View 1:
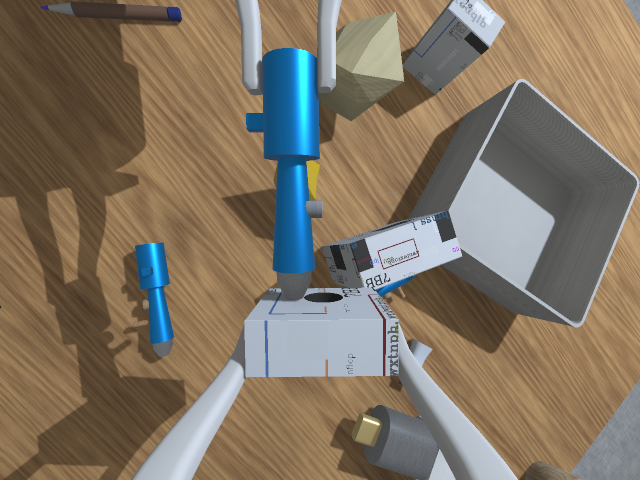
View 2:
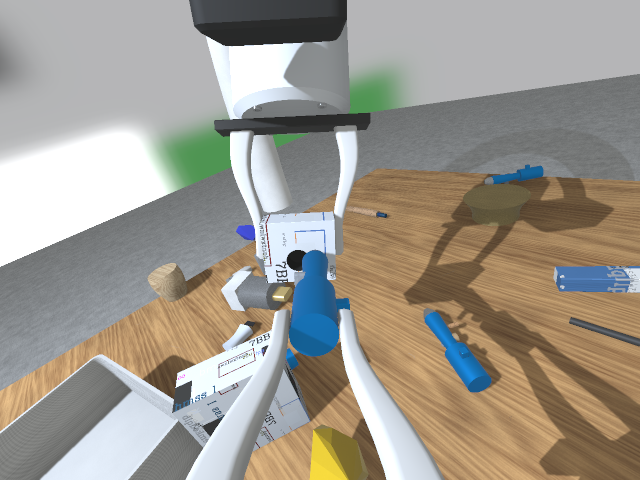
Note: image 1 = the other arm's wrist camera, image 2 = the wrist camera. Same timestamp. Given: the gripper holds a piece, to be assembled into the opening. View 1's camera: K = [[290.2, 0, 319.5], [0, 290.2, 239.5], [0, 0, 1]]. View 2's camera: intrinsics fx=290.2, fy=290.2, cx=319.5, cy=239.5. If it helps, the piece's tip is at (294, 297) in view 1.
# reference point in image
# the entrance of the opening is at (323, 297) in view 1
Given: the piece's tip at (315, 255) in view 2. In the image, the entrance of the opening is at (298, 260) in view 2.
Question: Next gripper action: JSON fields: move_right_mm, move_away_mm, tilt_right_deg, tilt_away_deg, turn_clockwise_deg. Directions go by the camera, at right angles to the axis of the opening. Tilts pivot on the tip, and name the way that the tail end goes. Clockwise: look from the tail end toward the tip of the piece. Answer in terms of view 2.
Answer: {"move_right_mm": -9.7, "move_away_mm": 4.0, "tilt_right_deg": 1, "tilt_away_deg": 5, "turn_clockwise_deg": 0}

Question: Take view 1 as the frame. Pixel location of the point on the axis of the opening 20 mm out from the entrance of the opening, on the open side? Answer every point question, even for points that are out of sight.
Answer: (323, 241)

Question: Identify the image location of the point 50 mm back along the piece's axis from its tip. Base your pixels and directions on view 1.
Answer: (291, 147)

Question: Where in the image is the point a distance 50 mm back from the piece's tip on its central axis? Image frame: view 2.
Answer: (314, 298)

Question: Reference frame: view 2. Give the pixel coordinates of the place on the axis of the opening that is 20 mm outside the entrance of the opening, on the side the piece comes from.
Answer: (296, 277)

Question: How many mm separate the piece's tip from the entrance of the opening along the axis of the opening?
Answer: 0.9 mm

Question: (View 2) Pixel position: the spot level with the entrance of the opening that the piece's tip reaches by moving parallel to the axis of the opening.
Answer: (315, 255)

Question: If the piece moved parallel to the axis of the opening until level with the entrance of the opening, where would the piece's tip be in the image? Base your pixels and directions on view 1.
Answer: (294, 299)

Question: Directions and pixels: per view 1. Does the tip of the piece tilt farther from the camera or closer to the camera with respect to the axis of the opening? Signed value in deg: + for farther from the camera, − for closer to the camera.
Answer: 5
